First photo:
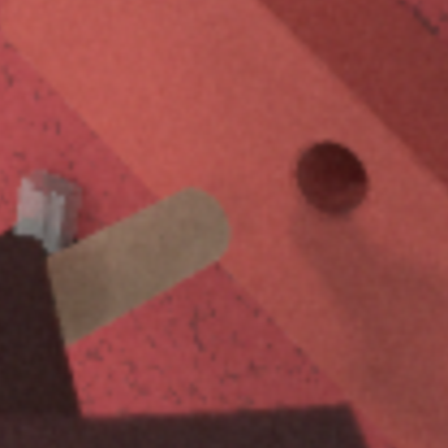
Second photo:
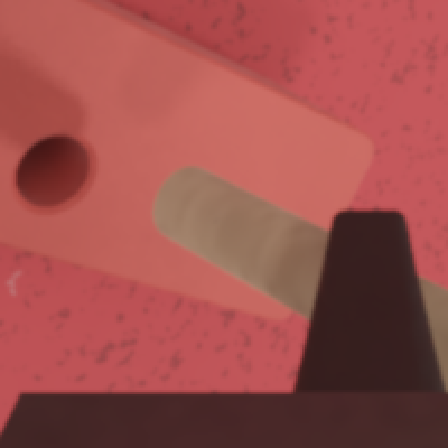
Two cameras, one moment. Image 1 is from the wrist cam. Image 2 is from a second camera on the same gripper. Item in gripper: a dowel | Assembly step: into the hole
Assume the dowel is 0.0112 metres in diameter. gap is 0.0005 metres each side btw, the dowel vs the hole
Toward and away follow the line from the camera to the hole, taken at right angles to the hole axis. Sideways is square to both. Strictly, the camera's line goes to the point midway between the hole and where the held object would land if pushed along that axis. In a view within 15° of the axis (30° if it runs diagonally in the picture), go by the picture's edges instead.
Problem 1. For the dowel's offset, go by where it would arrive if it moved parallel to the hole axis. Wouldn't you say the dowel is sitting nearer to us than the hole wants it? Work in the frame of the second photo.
No

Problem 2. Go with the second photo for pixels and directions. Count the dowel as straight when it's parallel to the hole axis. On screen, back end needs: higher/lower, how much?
Lower, 8°

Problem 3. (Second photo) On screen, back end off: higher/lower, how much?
Higher, 8°

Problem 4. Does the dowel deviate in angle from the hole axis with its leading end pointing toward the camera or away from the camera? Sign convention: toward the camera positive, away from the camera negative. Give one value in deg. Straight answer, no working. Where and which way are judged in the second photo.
7

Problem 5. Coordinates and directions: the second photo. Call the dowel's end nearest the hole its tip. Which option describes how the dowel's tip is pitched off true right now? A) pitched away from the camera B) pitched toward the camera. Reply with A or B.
B
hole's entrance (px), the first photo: (329, 181)
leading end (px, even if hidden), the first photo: (203, 222)
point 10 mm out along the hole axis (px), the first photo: (305, 207)
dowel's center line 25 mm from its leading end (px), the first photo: (83, 287)
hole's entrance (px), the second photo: (55, 173)
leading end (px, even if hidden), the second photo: (179, 199)
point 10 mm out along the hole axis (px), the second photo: (79, 197)
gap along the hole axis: 21.1 mm
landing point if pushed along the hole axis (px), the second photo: (121, 150)
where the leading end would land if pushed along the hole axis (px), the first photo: (263, 168)
